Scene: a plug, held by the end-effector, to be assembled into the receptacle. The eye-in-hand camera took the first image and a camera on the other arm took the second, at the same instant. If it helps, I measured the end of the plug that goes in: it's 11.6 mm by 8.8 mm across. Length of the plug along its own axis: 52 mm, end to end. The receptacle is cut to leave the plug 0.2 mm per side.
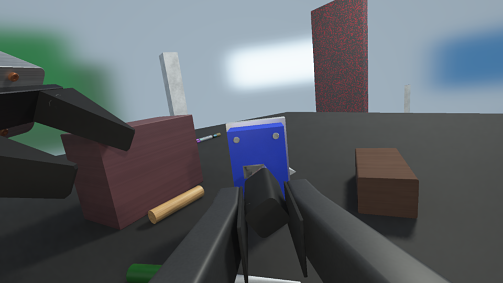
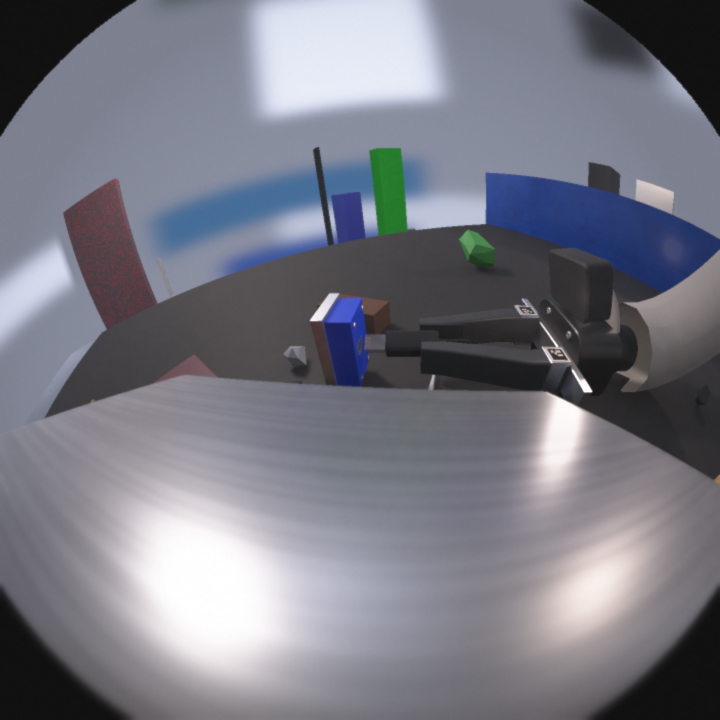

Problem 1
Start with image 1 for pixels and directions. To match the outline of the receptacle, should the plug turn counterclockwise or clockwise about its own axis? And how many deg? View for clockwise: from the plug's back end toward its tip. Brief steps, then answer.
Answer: Across its tip, its midline runs from [252, 179] to [267, 168]
Matched to the receptacle, that would run from [250, 175] to [269, 173]
So it's rolled about 31° counterclockwise
=> 31° clockwise
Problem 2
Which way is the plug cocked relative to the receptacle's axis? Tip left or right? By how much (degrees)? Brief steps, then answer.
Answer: Tip at [260, 174]
50 mm back along its center line: [267, 215]
If it were straight, that would be at [260, 216]
The difference has a component of 6.7 px right
At about 2.41 px/mm, that's 6.7 / 2.41 = 2.8 mm
Its back end leans asin(2.8 / 50) = 3° that way, so its tip points left
=> 3° left
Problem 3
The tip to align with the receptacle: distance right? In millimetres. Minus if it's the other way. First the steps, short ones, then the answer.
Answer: Tip at [260, 174], receptacle at [254, 171]
Gap along the axis ≈ 3.1 mm
Pushed straight in, it lands at [260, 172]
Its miss has a component of 6.1 px right
Scale that way ≈ 1.56 px/mm
Offset = 6.1 / 1.56 = 3.9 mm
=> -3.9
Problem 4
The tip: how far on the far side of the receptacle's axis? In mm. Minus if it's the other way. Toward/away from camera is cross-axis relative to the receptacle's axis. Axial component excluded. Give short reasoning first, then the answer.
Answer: Image 1: tip at [260, 174], receptacle at [254, 171]
Image 2: tip at [365, 343], receptacle at [360, 345]
Let g be the gap along the axis, d the offset away from image 1's camera, and s the offset to the right in image 1
s ≈ 3.9 mm
In image 1 it looks 1.5 mm out along the axis: 0.34 g + 0.94 d - 0.04 s = 1.5
In image 2 it looks 3.9 mm out along the axis: 0.97 g + 0.11 d + 0.21 s = 3.9
Solving: g = 3.1 mm, d = 0.6 mm
=> 0.6
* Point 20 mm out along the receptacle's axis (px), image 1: [253, 183]
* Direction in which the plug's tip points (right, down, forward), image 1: [-0.02, -0.21, 0.98]
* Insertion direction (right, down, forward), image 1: [0.03, -0.21, 0.98]
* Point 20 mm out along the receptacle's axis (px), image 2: [387, 346]
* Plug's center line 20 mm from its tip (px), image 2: [393, 343]
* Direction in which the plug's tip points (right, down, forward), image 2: [-0.98, 0.00, 0.19]
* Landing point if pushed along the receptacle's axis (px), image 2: [361, 343]
